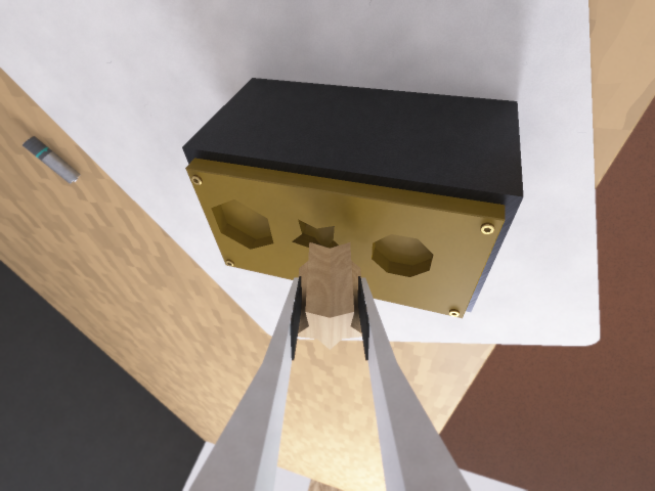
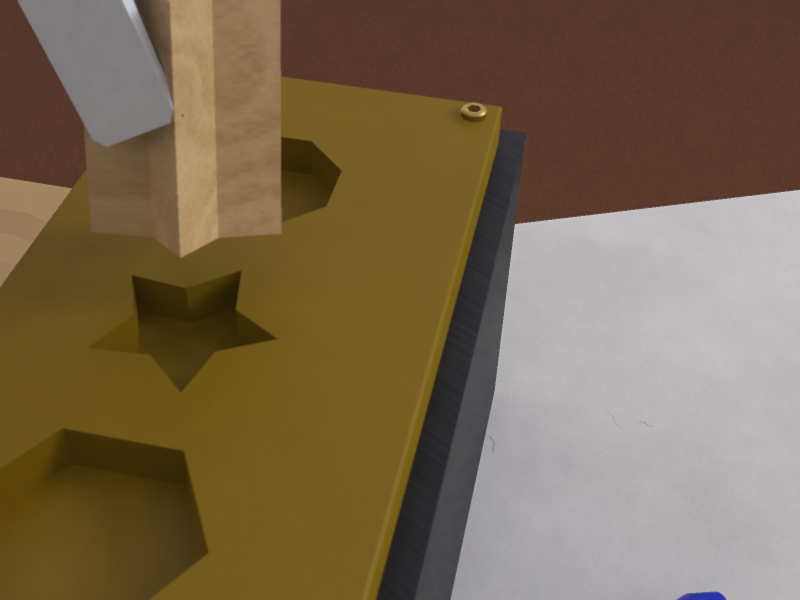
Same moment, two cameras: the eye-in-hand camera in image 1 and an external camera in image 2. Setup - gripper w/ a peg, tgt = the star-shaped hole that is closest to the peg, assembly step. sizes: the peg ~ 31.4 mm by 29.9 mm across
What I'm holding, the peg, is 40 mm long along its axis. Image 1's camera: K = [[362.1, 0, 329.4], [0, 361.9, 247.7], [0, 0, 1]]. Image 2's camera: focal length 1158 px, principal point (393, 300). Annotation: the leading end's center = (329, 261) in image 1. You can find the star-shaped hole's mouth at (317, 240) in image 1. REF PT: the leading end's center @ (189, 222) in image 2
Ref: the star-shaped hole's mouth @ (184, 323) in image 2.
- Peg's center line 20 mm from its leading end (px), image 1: (329, 292)
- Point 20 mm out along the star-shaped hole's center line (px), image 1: (305, 269)
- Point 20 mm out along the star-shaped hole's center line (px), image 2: (172, 230)
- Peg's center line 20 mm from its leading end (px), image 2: (185, 107)
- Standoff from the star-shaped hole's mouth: 13.3 mm
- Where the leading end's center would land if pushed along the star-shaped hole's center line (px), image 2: (196, 281)
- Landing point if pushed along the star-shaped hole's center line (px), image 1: (337, 242)

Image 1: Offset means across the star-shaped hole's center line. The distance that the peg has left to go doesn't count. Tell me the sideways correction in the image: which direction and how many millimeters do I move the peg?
Left, 9.8 mm

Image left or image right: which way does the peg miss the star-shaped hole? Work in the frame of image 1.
Image right

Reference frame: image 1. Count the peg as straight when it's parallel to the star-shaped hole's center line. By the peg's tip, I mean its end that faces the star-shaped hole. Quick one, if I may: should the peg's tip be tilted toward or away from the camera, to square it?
Toward

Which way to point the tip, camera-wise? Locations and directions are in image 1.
Toward the camera.

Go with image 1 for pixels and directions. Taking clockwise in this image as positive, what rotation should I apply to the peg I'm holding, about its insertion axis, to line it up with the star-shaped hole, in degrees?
-2°

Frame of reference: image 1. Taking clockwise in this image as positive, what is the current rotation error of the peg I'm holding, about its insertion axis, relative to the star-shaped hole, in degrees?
+2°

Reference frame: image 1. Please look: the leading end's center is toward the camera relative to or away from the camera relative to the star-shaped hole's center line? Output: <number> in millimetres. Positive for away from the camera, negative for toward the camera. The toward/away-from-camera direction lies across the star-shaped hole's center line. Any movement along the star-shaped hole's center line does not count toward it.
-5.0

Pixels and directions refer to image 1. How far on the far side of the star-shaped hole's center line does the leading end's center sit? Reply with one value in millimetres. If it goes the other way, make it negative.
-5.0

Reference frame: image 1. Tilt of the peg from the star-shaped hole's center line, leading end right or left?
Left

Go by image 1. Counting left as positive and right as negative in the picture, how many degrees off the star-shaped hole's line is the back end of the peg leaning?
-15°

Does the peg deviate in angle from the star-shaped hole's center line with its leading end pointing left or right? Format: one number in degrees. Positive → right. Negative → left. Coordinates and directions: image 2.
-4

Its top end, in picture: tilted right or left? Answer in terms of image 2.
right
